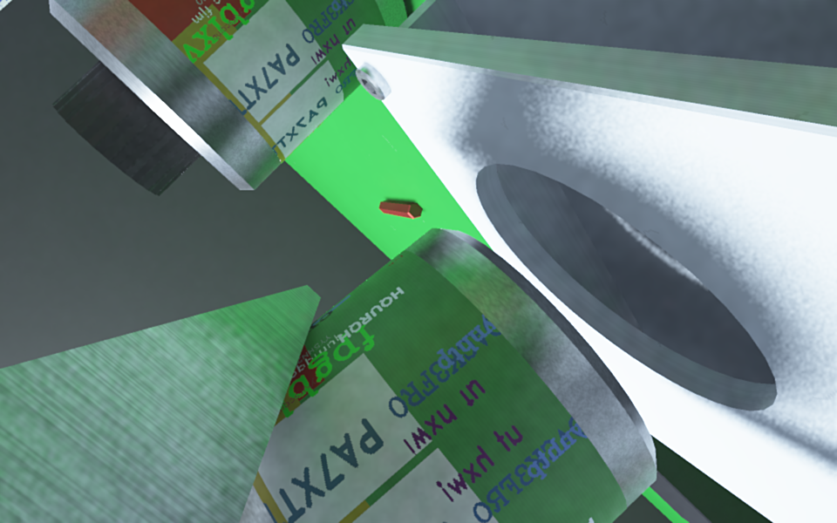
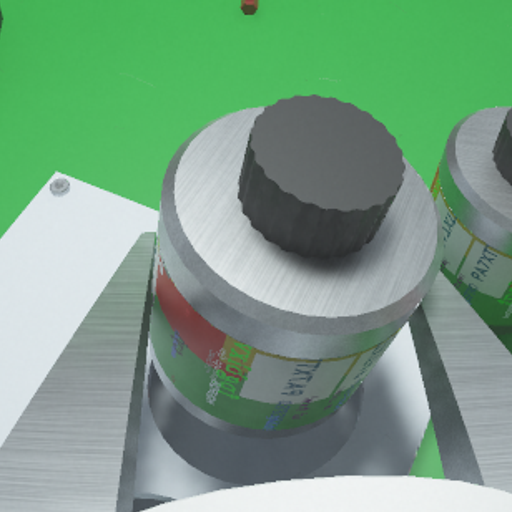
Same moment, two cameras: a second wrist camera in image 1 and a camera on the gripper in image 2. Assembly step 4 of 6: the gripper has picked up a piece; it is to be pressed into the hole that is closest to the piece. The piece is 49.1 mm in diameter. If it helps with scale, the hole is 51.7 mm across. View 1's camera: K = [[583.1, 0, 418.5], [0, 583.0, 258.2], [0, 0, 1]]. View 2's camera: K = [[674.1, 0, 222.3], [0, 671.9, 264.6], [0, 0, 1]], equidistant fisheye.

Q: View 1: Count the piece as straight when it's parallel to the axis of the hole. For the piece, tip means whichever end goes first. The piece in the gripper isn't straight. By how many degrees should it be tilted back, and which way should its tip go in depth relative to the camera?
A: 3.7°, tip toward the camera

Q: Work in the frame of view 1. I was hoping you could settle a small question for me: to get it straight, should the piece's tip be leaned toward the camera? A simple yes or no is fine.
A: Yes

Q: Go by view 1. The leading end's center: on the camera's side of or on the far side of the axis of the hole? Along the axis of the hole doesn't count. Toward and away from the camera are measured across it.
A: Far side

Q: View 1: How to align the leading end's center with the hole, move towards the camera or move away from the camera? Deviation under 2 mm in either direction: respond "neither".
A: Towards

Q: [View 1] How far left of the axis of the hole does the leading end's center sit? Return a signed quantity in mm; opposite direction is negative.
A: 2.0

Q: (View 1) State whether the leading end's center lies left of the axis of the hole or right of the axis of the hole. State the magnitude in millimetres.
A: 2.0 mm left
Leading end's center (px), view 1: [537, 344]
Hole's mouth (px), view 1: [604, 289]
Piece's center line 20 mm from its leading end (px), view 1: [439, 429]
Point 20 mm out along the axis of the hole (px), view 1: [516, 389]
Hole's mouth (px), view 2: [256, 381]
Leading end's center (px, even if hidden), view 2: [257, 339]
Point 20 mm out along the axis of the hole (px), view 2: [260, 342]
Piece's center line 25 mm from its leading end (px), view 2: [280, 279]
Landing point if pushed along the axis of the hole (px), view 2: [254, 363]
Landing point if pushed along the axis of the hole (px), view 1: [588, 286]
